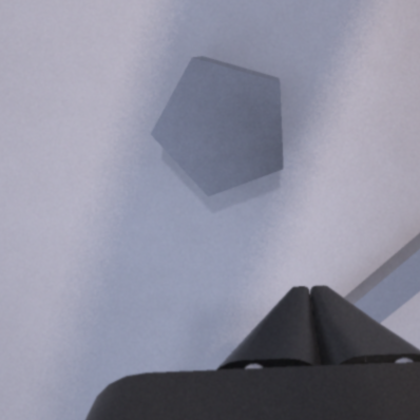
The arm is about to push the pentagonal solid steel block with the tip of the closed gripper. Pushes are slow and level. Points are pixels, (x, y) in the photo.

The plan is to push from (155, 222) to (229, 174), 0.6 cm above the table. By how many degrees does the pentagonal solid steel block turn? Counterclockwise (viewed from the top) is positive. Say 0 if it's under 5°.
31
